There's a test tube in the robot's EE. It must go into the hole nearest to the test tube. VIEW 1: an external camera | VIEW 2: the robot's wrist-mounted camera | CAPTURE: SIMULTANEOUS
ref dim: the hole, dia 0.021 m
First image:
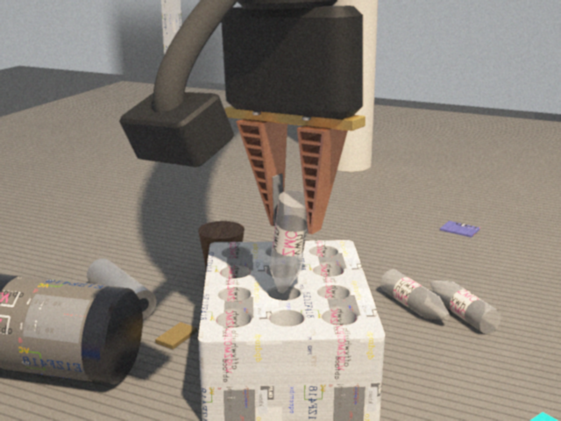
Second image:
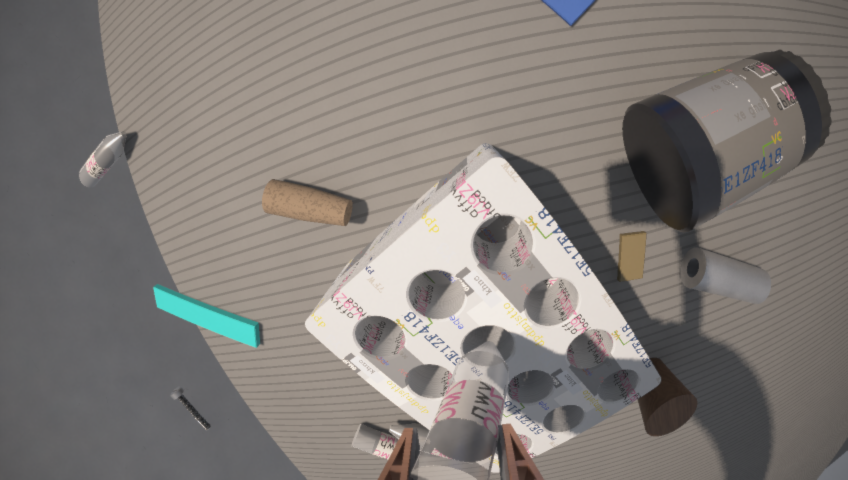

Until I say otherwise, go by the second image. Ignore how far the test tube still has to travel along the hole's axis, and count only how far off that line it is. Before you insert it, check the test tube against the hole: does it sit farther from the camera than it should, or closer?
Closer

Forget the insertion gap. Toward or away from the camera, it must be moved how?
Away from the camera

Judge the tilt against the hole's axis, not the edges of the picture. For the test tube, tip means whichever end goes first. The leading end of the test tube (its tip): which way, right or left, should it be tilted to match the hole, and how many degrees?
Left, 11°

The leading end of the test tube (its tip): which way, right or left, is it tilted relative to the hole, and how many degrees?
Right, 11°

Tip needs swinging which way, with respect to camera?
Toward the camera.
